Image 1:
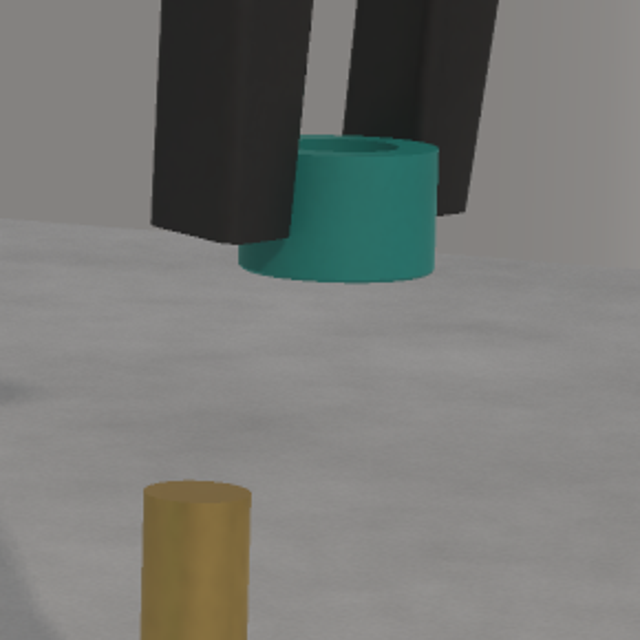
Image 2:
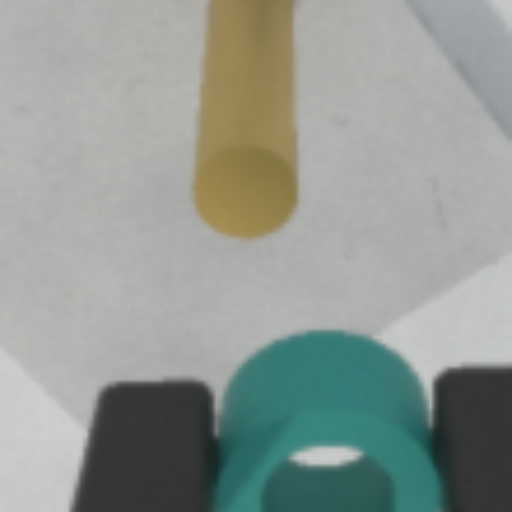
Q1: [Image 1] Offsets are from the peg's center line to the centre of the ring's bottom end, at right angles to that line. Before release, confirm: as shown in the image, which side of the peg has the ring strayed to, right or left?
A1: Right
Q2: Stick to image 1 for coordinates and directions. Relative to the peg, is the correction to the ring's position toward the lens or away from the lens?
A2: Away from the lens
